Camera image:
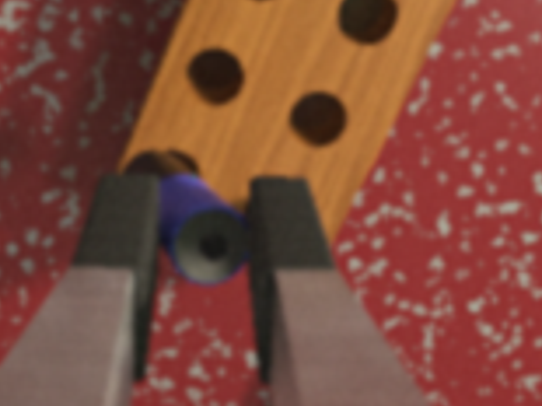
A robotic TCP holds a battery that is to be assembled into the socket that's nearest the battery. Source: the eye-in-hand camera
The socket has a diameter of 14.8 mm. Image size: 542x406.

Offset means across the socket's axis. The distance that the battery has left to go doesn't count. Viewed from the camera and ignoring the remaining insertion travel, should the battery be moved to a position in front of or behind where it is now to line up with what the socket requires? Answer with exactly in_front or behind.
behind

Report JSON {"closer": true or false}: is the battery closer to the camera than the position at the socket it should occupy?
{"closer": true}

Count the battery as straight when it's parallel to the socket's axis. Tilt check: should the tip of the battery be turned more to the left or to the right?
right

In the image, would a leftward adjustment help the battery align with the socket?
No

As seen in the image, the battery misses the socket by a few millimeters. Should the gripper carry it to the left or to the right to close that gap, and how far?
To the right, 5 mm

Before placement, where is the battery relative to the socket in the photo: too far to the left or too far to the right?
It's too far to the left.

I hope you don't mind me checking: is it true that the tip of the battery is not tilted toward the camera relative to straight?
Yes

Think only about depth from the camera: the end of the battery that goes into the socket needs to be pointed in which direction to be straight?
Toward the camera

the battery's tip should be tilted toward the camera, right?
yes
